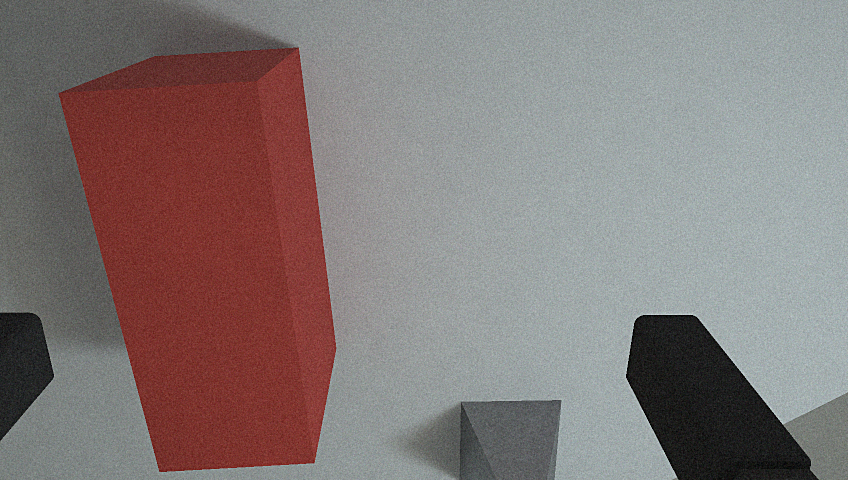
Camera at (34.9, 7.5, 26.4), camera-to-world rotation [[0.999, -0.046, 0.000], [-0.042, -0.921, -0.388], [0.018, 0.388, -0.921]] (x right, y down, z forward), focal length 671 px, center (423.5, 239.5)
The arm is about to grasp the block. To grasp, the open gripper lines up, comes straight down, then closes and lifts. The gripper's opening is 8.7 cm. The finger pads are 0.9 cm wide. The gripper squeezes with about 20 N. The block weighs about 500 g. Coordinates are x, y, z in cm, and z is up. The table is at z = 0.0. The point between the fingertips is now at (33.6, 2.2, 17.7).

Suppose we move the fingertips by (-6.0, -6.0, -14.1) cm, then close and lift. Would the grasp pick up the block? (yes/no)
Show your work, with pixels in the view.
Open fingertips: (118, 291) and (349, 292)
Their height above the table: 3.6 cm
Way in: clear.
The fingers overlap it by 3.9 cm from their tips.
Width at the pads: 5.5 cm
Once gripped, the pads press on it head-on.
Weight: about 500 g
Center of mass: (231, 252), 1.7 cm horizontally from the middle of where it's gripped
The pads can hold that.
Answer: yes
